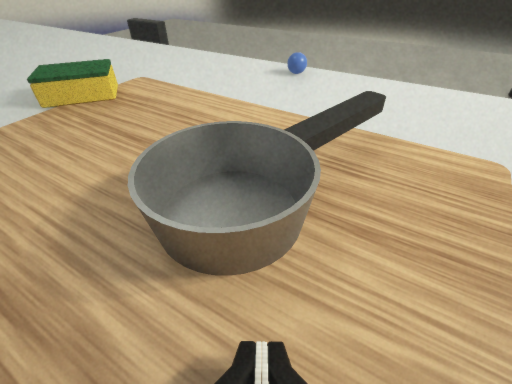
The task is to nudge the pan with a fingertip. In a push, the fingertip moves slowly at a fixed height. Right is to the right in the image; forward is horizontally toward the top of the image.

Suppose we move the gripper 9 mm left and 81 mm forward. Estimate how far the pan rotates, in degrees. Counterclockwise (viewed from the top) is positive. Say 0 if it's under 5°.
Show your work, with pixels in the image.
The push goes from (261, 354) to (245, 220).
In the image, it goes mostly up.
The center of mass is at (241, 189). Projected to the push's height, it's at (241, 194).
The push's line passes through the center of mass.
Pushing up, through the center of mass, slides it with almost no turn.
Answer: 0

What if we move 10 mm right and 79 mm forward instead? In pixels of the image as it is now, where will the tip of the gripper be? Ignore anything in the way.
(275, 222)
